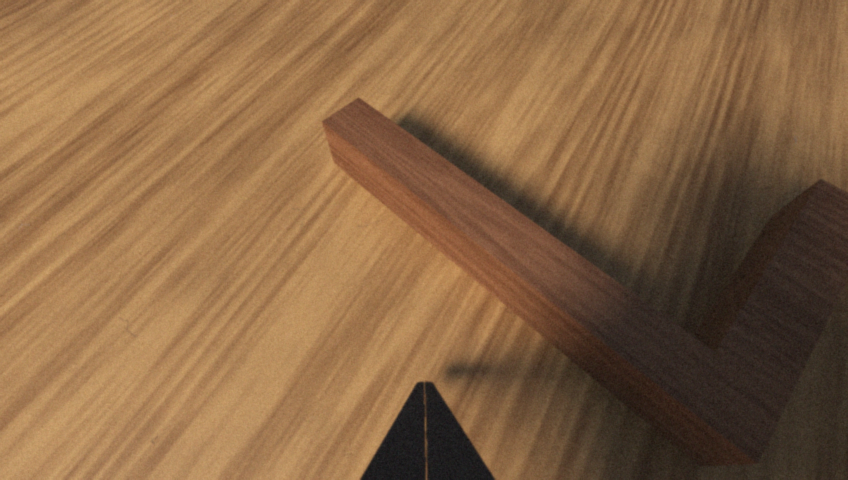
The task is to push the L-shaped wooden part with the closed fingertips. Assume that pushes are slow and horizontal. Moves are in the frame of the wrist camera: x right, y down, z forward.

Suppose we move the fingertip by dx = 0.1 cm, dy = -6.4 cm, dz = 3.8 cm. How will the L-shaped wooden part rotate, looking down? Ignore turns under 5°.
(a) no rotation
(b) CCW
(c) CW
c

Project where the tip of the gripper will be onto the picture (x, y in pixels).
(427, 182)

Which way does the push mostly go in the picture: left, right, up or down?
up

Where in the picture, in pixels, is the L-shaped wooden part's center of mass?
(590, 264)

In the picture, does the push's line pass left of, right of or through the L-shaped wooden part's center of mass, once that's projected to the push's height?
Left of it

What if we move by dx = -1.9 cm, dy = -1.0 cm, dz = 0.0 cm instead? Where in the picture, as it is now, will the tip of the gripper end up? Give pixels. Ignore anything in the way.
(359, 353)
